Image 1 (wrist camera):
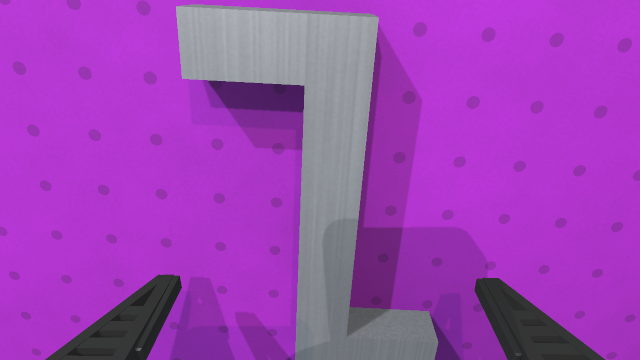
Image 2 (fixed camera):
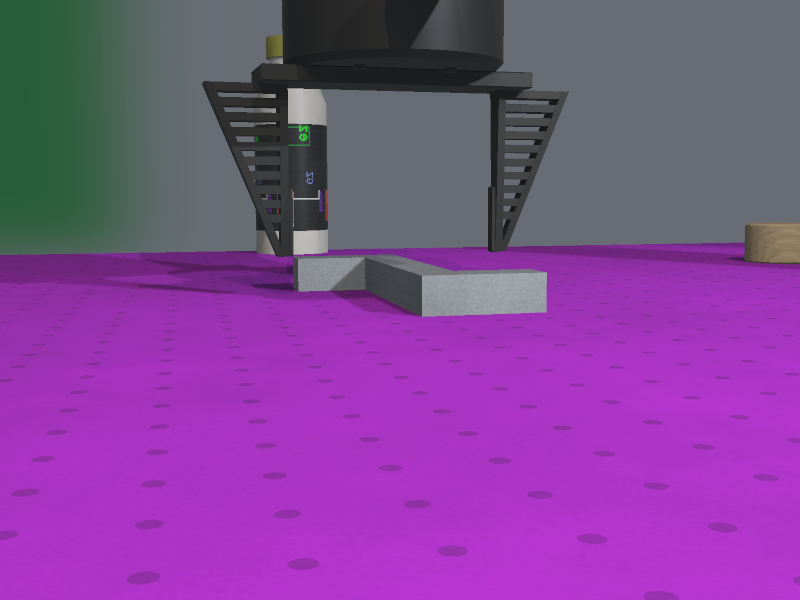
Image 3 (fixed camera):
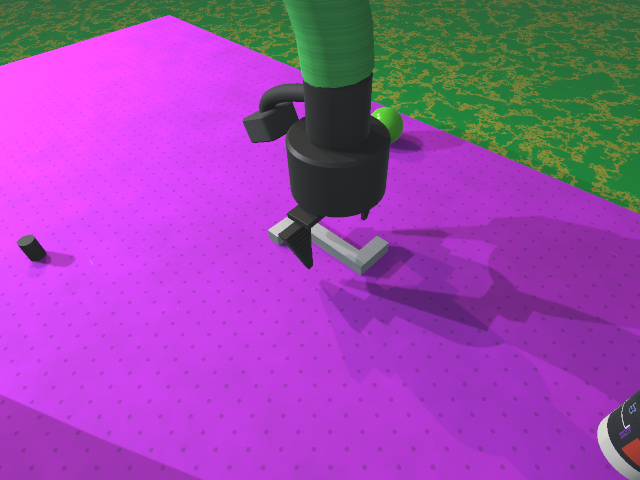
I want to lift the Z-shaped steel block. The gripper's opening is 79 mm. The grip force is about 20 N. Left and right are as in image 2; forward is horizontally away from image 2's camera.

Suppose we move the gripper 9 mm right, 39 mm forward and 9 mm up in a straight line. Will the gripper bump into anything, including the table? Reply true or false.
false
